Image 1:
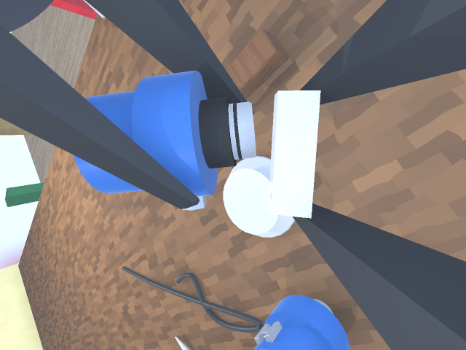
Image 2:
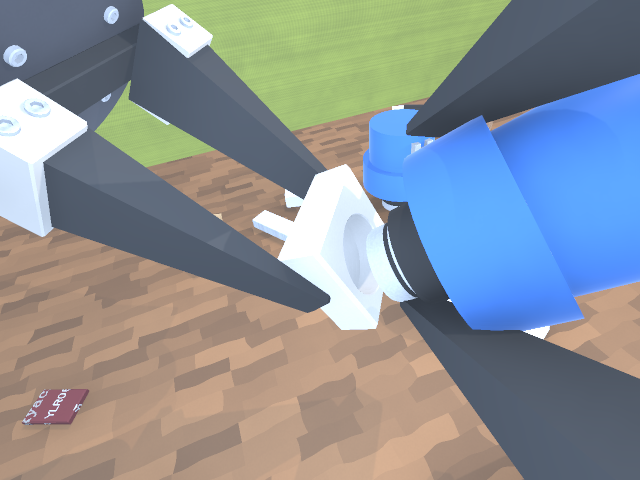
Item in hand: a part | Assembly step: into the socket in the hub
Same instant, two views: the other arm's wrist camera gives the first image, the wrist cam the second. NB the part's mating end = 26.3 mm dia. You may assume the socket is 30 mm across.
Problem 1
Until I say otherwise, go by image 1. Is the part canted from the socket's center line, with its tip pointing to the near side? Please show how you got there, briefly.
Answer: Tip at (253, 129)
50 mm back along its center line: (152, 140)
If it were straight, that would be at (158, 127)
The difference has a component of 8.0 px to the near side
At about 1.08 px/mm, that's 8.0 / 1.08 = 7.4 mm
Its tail end leans asin(7.4 / 50) = 9° that way, so its tip points to the far side
=> no

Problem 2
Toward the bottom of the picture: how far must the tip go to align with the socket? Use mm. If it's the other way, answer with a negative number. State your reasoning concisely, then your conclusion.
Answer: Tip at (253, 129), socket at (274, 147)
Gap along the axis ≈ 10.2 mm
Pushed straight in, it lands at (275, 130)
Its miss has a component of 16.6 px toward the top of the picture
Scale that way ≈ 2.15 px/mm
Offset = 16.6 / 2.15 = 7.7 mm
=> +7.7

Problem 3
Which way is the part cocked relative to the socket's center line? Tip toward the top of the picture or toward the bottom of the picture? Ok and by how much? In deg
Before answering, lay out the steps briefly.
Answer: Tip at (253, 129)
50 mm back along its center line: (152, 140)
If it were straight, that would be at (158, 127)
The difference has a component of 14.0 px toward the bottom of the picture
At about 2.0 px/mm, that's 14.0 / 2.0 = 7.0 mm
Its tail end leans asin(7.0 / 50) = 8° that way, so its tip points toward the top of the picture
=> 8 degrees up
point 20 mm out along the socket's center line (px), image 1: (233, 145)
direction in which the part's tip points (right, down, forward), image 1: [0.99, -0.09, -0.08]
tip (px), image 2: (386, 265)
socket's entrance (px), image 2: (364, 253)
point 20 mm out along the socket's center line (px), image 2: (416, 244)
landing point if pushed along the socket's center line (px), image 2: (360, 268)
